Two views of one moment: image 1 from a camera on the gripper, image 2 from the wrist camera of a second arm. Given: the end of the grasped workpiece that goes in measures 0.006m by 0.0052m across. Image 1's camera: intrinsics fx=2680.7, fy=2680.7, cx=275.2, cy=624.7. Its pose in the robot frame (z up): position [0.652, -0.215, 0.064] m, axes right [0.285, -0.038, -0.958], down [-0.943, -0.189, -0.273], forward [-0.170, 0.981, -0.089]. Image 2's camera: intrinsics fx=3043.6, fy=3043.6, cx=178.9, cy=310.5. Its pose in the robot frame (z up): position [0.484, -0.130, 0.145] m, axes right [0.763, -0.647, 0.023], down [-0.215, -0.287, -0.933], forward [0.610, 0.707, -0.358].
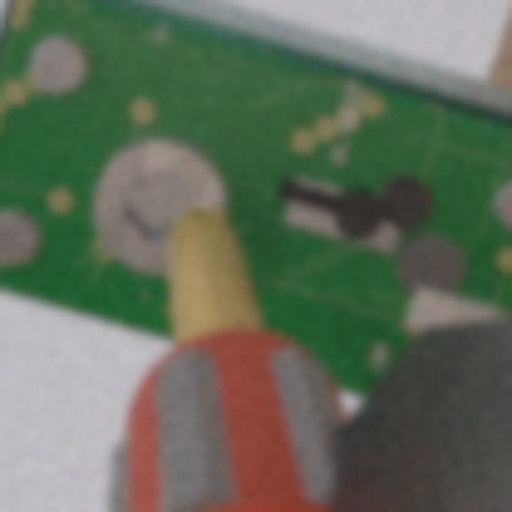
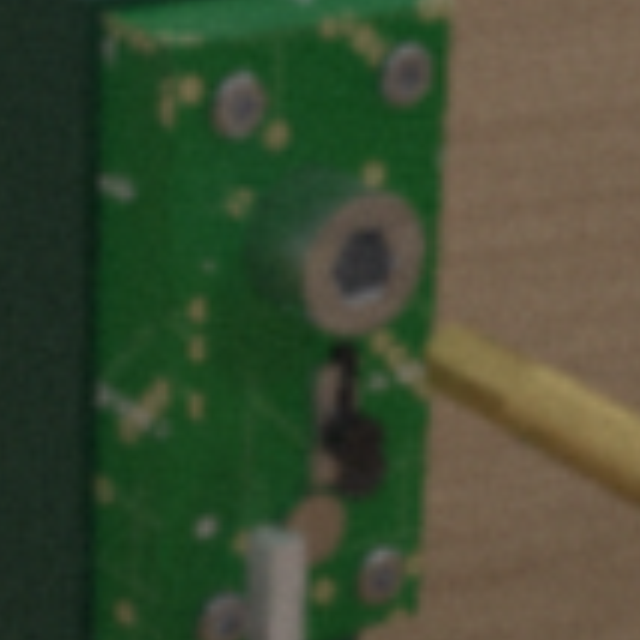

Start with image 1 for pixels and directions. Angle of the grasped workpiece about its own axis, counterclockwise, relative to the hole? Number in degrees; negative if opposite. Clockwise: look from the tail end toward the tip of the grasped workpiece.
-21

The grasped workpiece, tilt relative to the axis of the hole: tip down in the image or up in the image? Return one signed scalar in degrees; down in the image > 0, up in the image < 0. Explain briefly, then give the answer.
Tip at [202, 237]
50 mm back along its center line: [219, 337]
If it were straight, that would be at [188, 343]
The difference has a component of 5.5 px up in the image
At about 14.21 px/mm, that's 5.5 / 14.21 = 0.4 mm
Its tail end leans asin(0.4 / 50) = 0° that way
=> 0

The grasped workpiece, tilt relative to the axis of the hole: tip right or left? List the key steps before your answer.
Tip at [202, 237]
50 mm back along its center line: [219, 337]
If it were straight, that would be at [188, 343]
The difference has a component of 30.5 px right
At about 14.38 px/mm, that's 30.5 / 14.38 = 2.1 mm
Its tail end leans asin(2.1 / 50) = 2° that way, so its tip points left
=> Left
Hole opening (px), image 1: [159, 208]
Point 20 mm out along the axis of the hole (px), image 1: [151, 241]
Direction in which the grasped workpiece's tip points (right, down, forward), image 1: [-0.05, -0.28, 0.96]
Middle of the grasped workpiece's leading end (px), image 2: [447, 355]
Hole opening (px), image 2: [364, 265]
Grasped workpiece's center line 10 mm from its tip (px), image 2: [533, 402]
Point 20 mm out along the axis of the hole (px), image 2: [528, 344]
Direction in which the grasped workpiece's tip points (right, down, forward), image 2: [-0.58, -0.34, 0.74]
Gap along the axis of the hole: 10.5 mm
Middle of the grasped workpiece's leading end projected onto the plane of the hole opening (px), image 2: [363, 313]
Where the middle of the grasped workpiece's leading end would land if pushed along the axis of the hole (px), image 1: [204, 220]
